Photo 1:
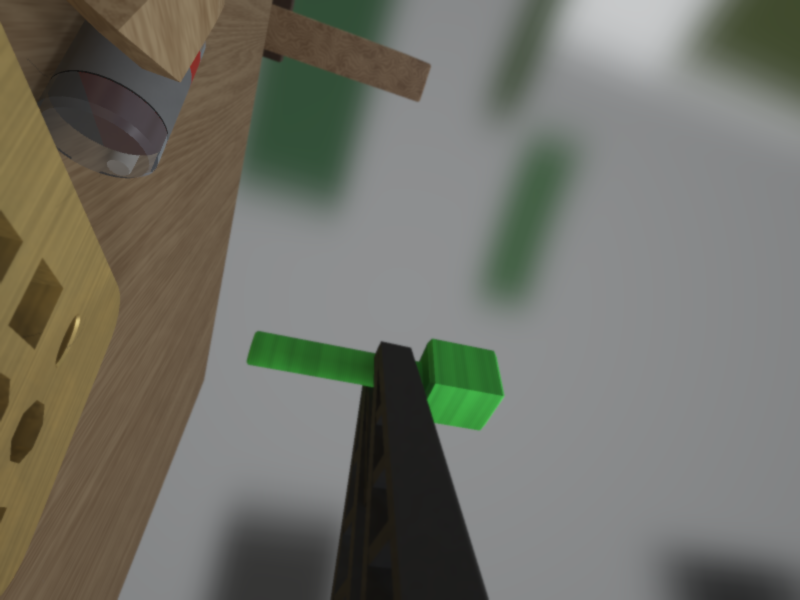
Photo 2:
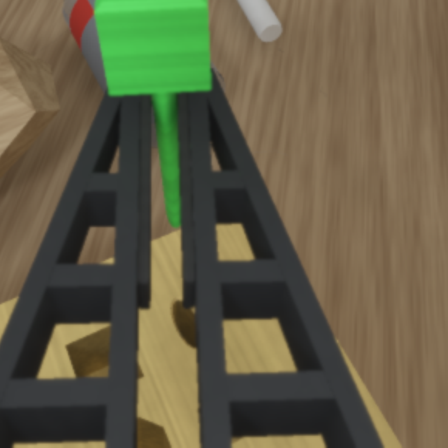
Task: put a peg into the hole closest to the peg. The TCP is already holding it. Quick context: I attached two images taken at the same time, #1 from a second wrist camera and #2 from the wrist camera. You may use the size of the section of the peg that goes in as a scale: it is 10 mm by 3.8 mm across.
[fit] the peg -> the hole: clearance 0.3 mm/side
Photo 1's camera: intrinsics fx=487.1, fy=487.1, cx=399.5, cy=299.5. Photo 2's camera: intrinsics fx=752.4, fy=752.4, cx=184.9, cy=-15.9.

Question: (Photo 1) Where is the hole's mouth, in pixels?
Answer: [68, 340]
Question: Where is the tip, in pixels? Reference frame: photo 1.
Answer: [250, 346]
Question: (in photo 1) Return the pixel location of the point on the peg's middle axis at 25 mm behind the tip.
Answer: [359, 366]
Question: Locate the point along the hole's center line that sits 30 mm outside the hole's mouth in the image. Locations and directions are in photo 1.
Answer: [221, 368]
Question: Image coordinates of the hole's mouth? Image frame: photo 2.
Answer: [187, 322]
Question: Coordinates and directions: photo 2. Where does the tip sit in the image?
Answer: [175, 204]
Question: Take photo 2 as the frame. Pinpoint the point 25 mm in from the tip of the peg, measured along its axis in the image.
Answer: [167, 121]
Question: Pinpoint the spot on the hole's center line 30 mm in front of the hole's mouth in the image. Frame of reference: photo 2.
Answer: [189, 247]
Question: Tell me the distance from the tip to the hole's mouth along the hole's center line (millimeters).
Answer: 34.9
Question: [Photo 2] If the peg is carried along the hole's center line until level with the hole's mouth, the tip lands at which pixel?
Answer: [175, 295]
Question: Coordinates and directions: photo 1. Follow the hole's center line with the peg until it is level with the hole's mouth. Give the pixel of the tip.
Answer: [80, 312]
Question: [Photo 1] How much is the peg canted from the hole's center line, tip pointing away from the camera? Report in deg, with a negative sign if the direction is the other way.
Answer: 4
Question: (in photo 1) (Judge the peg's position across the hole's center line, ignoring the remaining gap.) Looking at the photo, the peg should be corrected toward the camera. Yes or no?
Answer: Yes
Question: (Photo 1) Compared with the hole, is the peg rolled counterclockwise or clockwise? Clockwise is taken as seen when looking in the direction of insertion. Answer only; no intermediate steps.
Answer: clockwise
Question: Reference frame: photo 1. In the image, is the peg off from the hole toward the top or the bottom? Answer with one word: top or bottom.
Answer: top
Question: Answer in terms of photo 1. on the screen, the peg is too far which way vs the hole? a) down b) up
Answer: b
